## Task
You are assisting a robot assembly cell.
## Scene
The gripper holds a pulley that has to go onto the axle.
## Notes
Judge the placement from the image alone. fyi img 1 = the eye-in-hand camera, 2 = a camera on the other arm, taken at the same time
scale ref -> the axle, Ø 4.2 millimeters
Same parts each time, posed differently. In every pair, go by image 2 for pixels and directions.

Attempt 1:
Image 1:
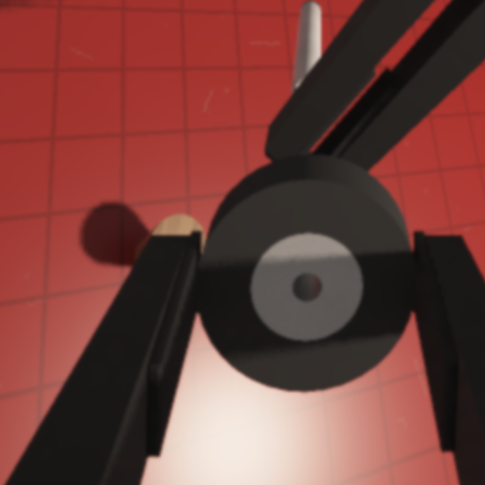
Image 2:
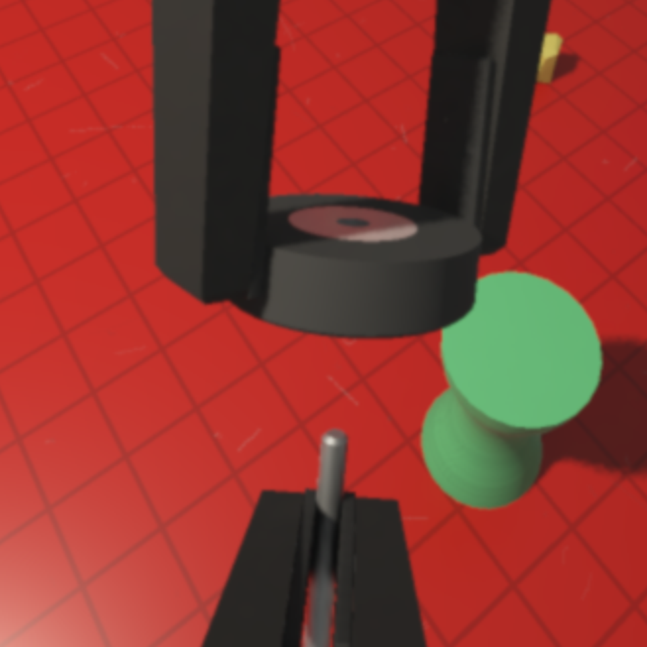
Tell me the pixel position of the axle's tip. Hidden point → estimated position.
(335, 433)

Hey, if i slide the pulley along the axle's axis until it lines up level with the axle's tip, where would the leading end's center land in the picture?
(333, 444)

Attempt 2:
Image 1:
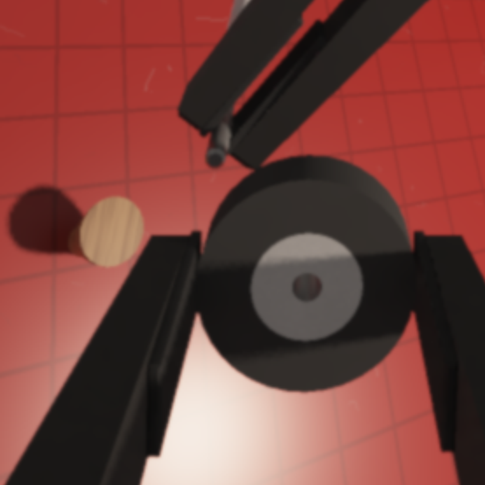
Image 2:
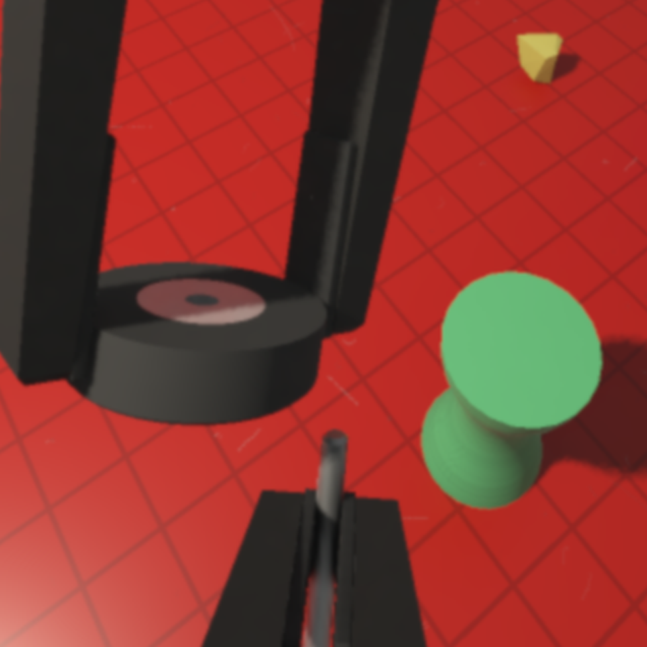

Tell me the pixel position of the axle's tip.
(335, 433)

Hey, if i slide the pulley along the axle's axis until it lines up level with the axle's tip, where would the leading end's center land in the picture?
(188, 426)

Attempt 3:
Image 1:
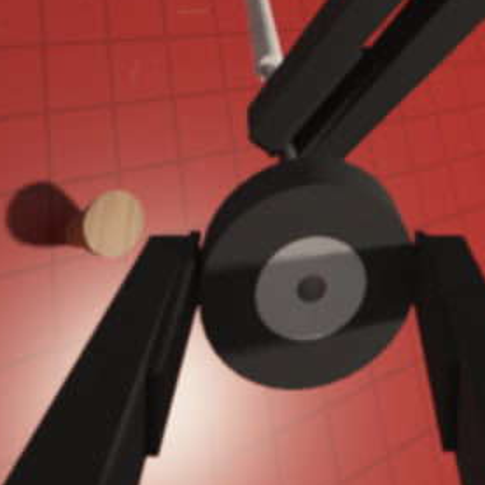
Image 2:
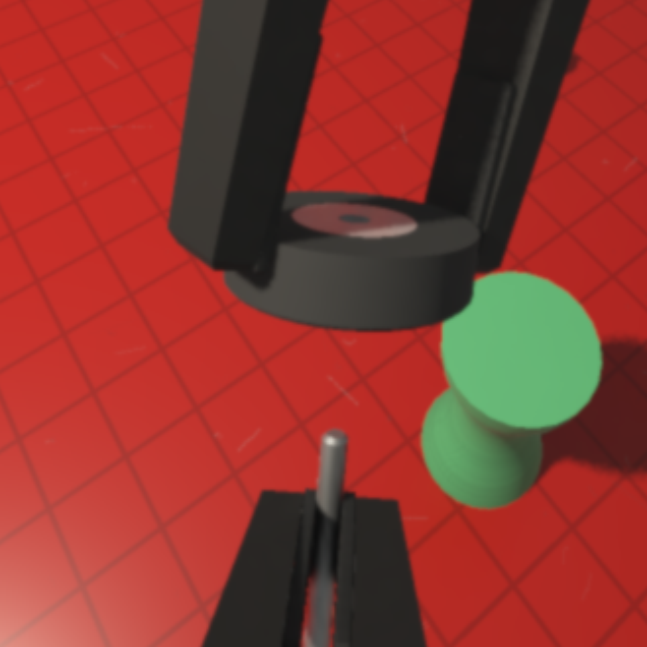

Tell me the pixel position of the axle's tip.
(335, 433)

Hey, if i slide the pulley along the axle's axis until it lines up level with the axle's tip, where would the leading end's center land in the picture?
(335, 433)

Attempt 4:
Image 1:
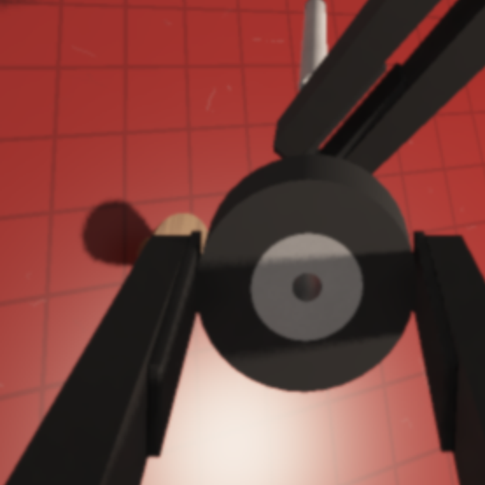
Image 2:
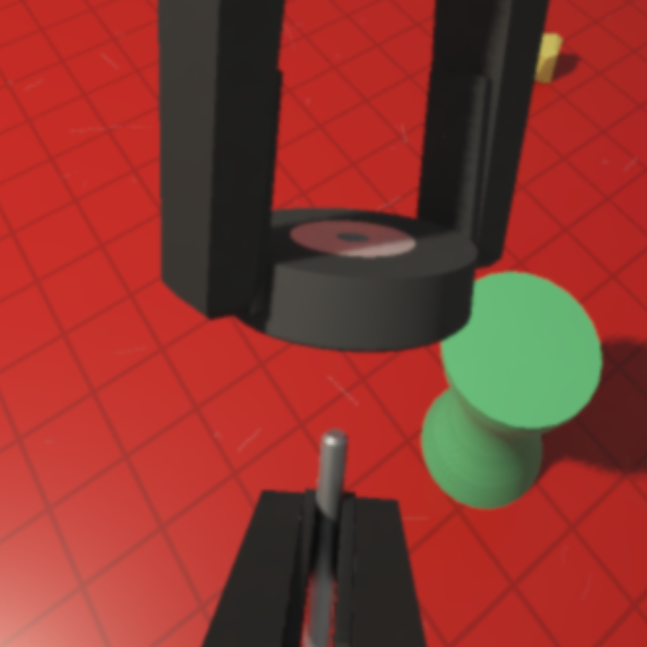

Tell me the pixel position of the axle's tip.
(335, 433)

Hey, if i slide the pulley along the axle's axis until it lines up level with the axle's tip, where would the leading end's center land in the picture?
(335, 433)
